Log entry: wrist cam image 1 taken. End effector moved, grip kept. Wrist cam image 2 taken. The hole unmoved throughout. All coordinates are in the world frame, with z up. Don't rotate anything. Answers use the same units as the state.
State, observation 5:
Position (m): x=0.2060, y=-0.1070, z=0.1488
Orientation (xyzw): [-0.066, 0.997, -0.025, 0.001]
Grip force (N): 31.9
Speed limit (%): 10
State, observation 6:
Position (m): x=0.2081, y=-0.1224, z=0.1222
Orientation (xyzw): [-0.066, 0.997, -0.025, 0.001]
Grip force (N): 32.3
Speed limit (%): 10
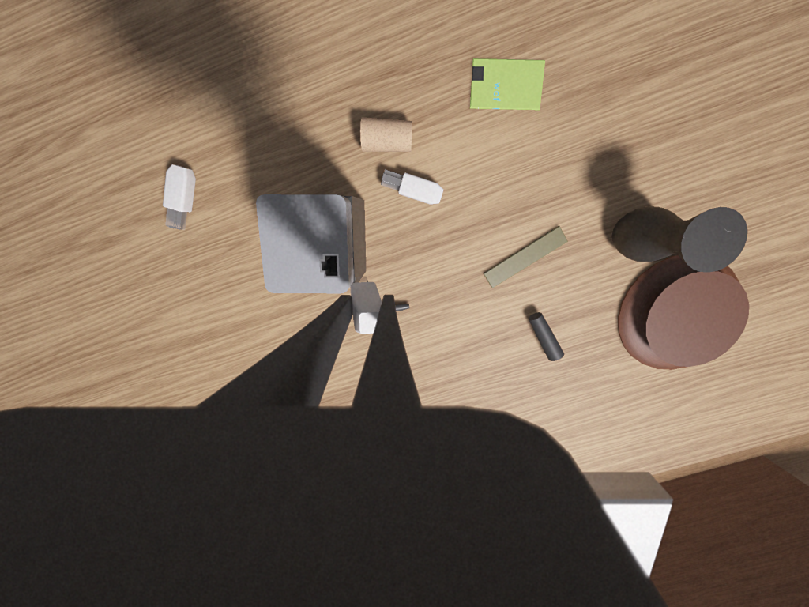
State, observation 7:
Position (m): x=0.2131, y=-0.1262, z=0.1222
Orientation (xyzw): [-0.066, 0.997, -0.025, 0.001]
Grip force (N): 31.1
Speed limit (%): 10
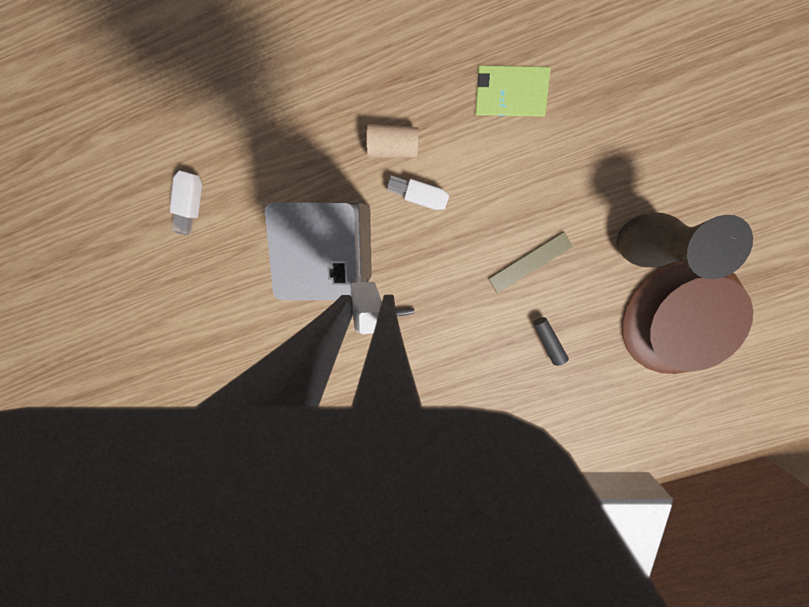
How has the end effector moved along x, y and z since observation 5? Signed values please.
x=0.0071, y=-0.0192, z=-0.0266
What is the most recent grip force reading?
31.1 N
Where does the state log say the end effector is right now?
x=0.2131, y=-0.1262, z=0.1222
